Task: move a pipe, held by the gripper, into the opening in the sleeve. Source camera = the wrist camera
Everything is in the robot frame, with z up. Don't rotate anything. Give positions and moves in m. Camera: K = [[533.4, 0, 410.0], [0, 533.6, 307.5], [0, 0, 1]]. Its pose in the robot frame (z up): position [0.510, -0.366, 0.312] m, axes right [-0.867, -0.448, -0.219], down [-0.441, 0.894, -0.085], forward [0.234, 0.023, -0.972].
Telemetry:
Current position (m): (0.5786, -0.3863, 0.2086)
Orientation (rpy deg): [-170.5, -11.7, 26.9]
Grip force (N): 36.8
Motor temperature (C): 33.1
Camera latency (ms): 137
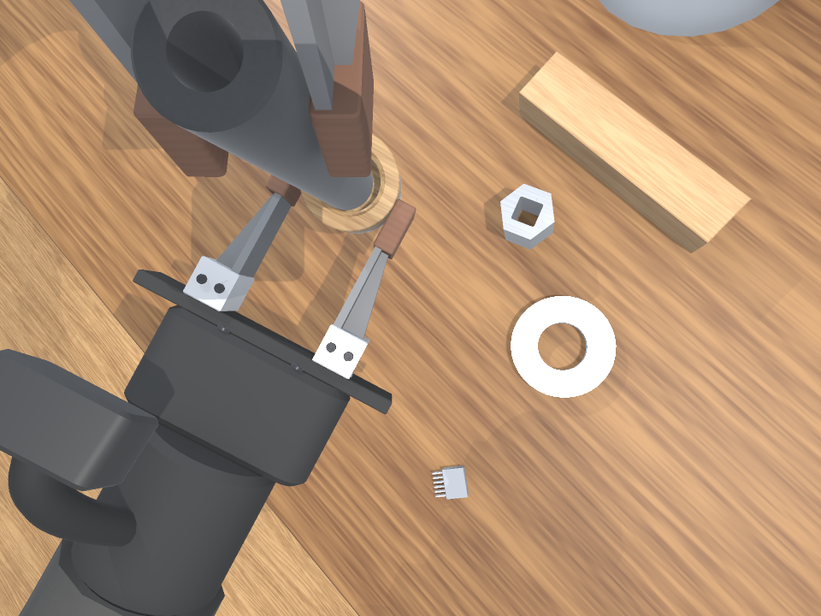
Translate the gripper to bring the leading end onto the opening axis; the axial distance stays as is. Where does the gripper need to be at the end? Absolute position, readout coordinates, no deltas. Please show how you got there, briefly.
Now at (0.5786, -0.3863, 0.2086)
Move by (-0.0001, -0.0016, 0.0001)
x: 0.5786 - 0.0001 = 0.5785
y: -0.3863 - 0.0016 = -0.3879
z: 0.2086 + 0.0001 = 0.2087
So: (0.5785, -0.3879, 0.2087)

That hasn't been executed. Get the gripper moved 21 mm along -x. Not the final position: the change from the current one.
(-0.0210, 0.0000, 0.0000)
